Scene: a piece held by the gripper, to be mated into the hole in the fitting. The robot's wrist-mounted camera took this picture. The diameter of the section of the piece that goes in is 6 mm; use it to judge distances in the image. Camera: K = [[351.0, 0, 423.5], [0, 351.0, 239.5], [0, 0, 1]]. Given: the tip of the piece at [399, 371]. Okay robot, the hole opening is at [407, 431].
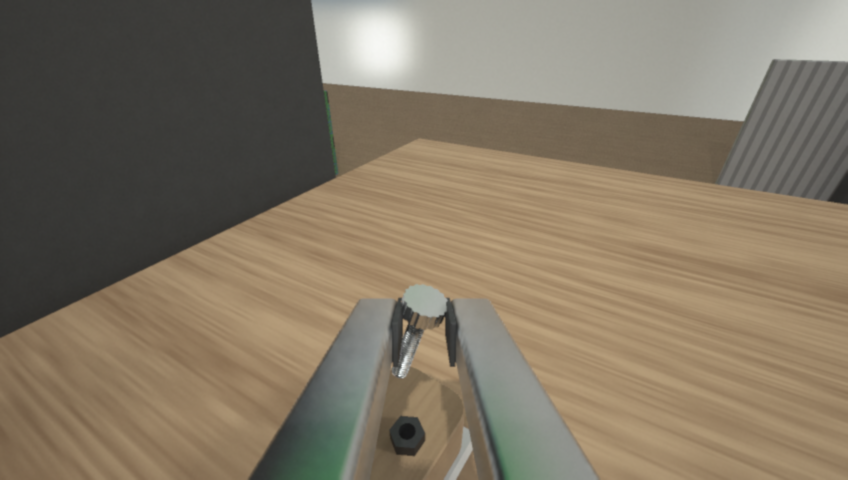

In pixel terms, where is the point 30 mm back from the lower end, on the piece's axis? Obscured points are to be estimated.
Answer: [421, 312]
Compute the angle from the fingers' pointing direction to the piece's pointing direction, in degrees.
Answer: 66.1 degrees
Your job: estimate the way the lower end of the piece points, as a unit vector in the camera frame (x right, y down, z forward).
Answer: [-0.27, 0.81, 0.51]
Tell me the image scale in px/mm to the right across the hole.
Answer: 2.6
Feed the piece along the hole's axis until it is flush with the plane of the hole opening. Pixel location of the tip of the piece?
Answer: [401, 413]
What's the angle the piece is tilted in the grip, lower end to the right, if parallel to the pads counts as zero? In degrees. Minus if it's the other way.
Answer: -15.7
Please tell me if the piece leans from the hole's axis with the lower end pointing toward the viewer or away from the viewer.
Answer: away
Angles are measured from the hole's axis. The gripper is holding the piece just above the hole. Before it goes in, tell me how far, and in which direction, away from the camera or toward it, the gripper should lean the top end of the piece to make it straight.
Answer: 2.4 degrees, away from the camera
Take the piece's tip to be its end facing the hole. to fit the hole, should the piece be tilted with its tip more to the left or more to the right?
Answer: right
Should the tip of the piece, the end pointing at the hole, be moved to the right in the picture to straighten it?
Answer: Yes
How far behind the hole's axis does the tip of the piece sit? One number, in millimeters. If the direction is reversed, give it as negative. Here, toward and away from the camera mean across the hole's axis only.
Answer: 7.2
